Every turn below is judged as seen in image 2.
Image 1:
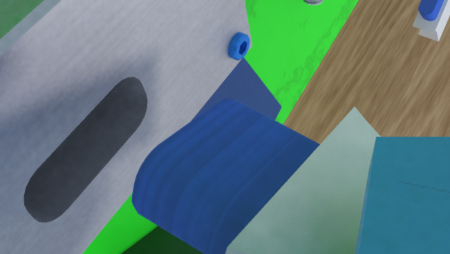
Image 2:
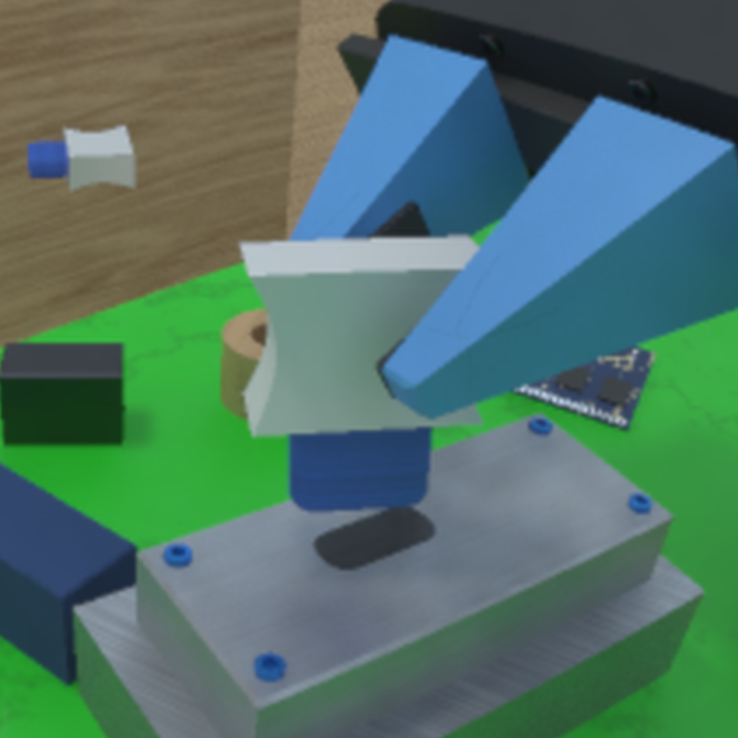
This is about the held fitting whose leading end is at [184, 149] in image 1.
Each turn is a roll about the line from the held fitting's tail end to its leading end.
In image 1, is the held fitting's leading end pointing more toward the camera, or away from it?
Away
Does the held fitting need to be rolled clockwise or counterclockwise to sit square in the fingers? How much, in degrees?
Counterclockwise, 26.5 deg
